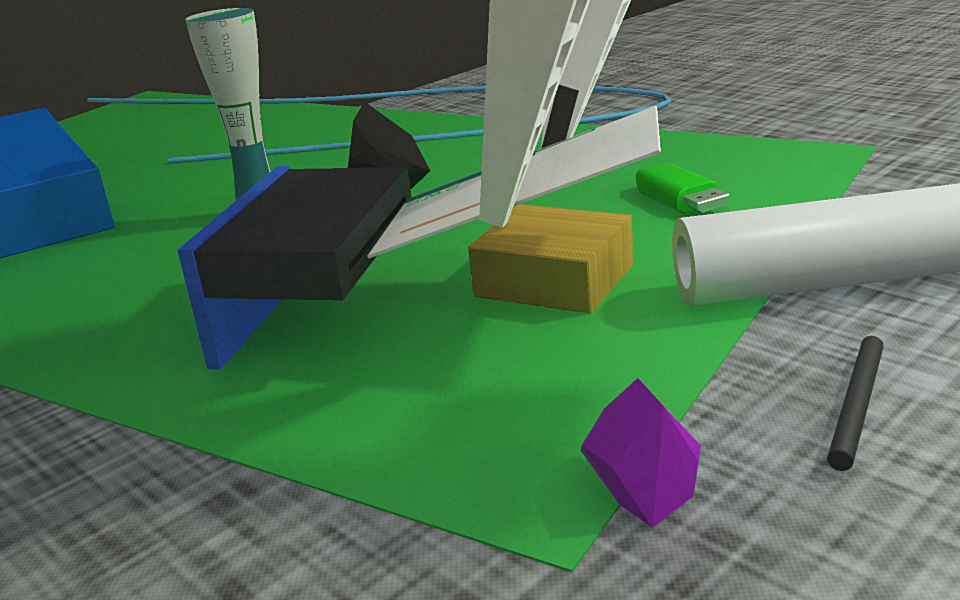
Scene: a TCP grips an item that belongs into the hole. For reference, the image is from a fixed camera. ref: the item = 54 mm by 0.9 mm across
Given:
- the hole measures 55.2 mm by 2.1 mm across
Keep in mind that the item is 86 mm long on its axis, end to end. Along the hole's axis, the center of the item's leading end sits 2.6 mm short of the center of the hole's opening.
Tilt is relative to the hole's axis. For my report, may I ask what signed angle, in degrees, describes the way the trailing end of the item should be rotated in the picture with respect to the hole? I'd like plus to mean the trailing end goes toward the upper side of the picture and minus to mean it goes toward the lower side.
-19°

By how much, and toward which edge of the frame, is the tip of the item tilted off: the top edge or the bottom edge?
19° toward the bottom edge

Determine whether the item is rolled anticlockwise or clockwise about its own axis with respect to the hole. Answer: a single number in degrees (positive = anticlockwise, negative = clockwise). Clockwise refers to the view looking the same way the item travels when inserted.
-3

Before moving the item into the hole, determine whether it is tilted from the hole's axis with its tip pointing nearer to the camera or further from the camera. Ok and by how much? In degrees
1° further

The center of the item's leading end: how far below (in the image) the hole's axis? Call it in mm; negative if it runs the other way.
-1.3

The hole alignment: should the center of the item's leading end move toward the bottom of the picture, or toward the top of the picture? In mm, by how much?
1.3 mm down

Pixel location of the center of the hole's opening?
(379, 230)

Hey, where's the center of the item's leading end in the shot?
(389, 226)

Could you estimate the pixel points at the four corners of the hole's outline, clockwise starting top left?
(404, 195), (405, 201), (349, 271), (348, 265)

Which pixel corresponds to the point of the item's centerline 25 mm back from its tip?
(463, 199)

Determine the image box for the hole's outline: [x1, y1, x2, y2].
[348, 195, 405, 271]

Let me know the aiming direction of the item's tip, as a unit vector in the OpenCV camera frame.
[-0.91, 0.31, 0.27]

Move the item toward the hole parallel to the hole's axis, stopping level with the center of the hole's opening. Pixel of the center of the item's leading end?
(381, 226)

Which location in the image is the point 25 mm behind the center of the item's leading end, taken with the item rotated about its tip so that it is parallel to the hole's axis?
(468, 226)
